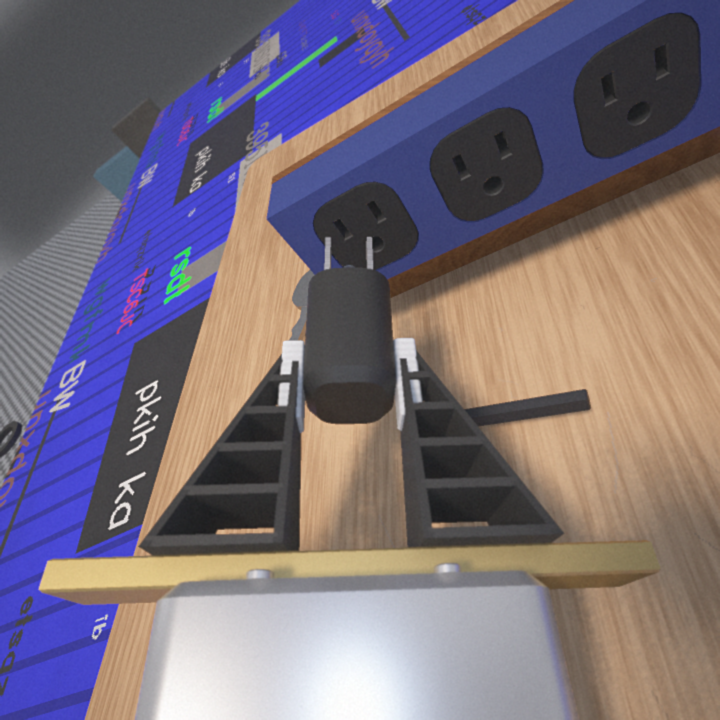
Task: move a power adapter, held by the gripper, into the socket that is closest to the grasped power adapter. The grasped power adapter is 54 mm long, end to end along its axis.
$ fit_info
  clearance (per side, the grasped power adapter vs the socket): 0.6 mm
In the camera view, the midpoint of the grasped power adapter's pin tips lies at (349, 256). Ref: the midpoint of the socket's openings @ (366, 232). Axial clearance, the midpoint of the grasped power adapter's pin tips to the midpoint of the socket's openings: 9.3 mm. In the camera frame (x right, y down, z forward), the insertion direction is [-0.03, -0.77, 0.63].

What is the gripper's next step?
Swing the power adapter's rear end 6 degrees towards the camera, pivoting on its tip. Twist it 31 degrees counterclockwise, as seen from its rear end. Move the power adapter 6.2 mm right and 2.2 mm towards the camera. Then slide it straight in.

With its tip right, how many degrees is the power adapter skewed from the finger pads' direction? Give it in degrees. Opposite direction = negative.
1

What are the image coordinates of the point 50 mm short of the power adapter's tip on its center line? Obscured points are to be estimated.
(349, 390)

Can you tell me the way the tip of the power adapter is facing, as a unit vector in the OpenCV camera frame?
[-0.02, -0.83, 0.55]

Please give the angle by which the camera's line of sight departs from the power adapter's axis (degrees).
44 degrees

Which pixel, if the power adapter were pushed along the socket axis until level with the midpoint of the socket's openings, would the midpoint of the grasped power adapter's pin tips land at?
(348, 238)
